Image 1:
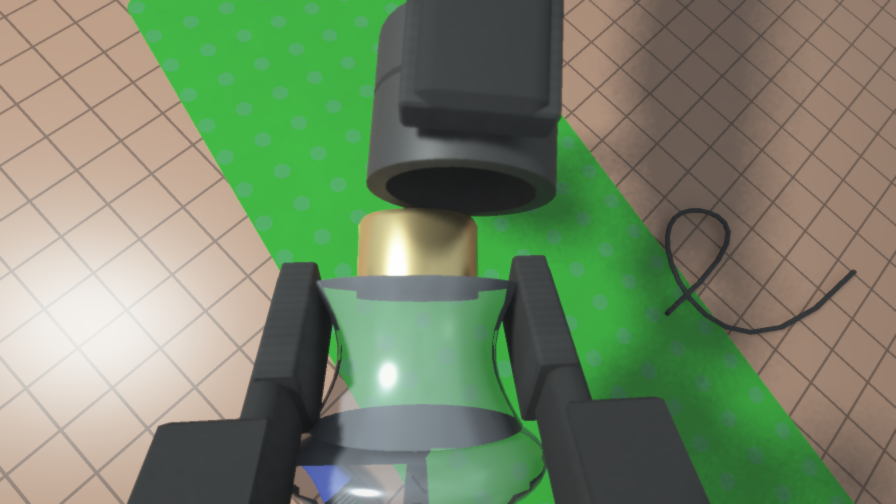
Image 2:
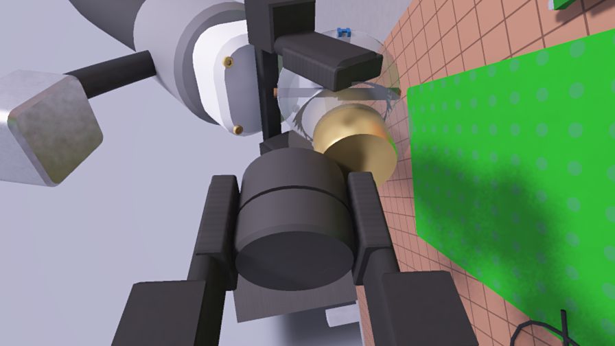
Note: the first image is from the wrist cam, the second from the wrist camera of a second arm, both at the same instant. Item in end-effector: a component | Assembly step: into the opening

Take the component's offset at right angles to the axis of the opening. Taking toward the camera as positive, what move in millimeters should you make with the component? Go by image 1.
22.2 mm
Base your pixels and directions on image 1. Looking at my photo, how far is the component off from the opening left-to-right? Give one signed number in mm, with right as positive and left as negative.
-8.7 mm
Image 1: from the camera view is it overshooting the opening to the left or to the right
to the left
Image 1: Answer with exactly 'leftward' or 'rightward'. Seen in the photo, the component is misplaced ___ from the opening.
leftward
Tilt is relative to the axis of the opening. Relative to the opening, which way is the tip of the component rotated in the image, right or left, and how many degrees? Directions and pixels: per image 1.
Left, 3.3 degrees
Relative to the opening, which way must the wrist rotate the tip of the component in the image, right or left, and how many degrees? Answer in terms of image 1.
Right, 3.3 degrees
